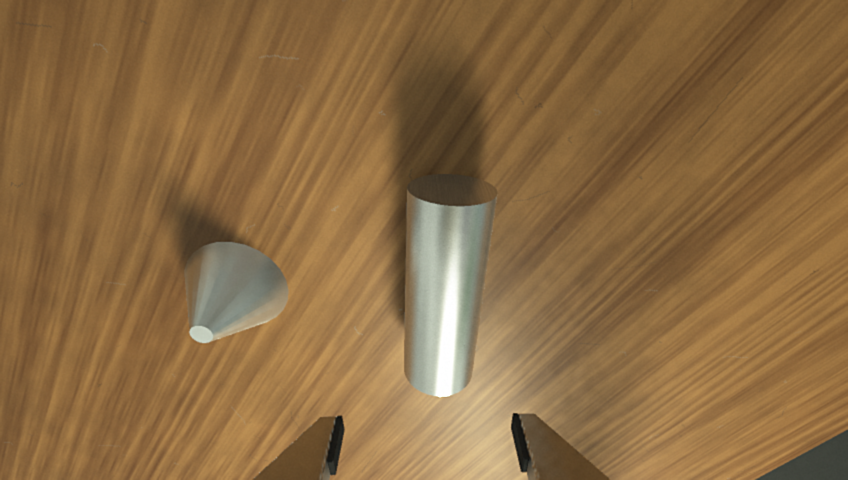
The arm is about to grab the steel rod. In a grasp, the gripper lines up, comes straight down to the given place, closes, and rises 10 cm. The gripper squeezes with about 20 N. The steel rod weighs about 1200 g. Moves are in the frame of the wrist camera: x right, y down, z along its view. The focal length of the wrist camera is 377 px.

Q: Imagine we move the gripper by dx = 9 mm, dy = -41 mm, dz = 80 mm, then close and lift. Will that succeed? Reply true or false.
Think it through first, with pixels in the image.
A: Open fingertips: (390, 279) and (494, 278)
Their height above the table: 12 mm
Way in: clear.
The fingers overlap it by 30 mm from their tips.
Width at the pads: 42 mm
Once gripped, the pads press on it head-on.
Weight: about 1200 g
Center of mass: (444, 290), 1 mm horizontally from the middle of where it's gripped
The pads can hold that.
Answer: true

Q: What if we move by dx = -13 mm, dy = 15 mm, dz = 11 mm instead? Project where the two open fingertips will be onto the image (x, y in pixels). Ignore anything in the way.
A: (315, 448) and (470, 446)

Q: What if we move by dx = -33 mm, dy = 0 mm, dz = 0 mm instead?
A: (248, 422) and (415, 419)
